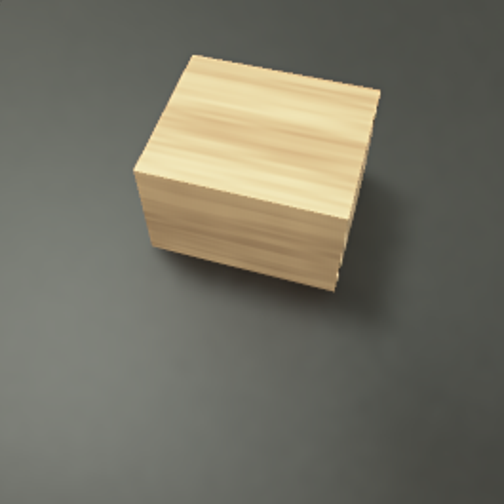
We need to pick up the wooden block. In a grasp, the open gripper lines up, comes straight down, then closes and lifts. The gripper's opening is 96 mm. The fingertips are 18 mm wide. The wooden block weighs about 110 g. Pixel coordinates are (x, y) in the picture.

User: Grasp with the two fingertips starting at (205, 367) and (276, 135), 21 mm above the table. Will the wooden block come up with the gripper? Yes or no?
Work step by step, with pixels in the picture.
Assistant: Way in: a finger hits the wooden block at (301, 90).
Answer: No
